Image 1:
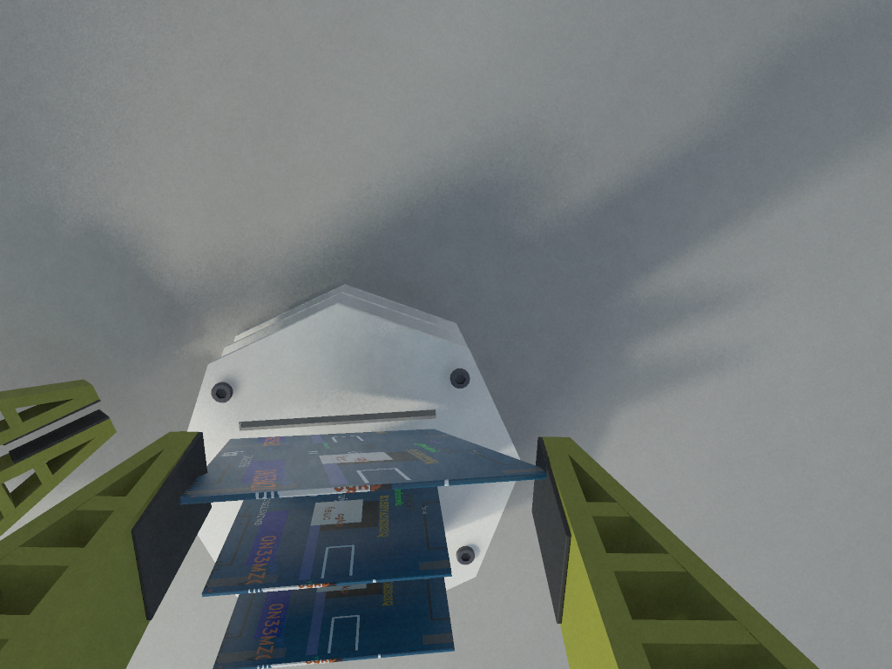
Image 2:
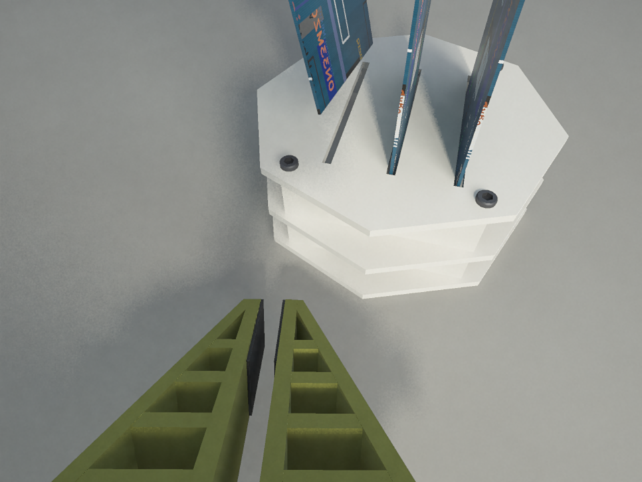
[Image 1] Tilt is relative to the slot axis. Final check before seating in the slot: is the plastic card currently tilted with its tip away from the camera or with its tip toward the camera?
It is tilted with its tip 18° away from the camera.
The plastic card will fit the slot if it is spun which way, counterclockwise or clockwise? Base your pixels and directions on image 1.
counterclockwise
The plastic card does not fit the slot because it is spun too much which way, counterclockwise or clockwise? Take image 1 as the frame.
clockwise
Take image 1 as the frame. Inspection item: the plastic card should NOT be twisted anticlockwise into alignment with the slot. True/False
False
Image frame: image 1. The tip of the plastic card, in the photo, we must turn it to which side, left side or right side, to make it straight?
right
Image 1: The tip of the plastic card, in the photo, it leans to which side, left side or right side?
left
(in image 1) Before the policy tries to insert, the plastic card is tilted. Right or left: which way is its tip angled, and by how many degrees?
Left, 5 degrees
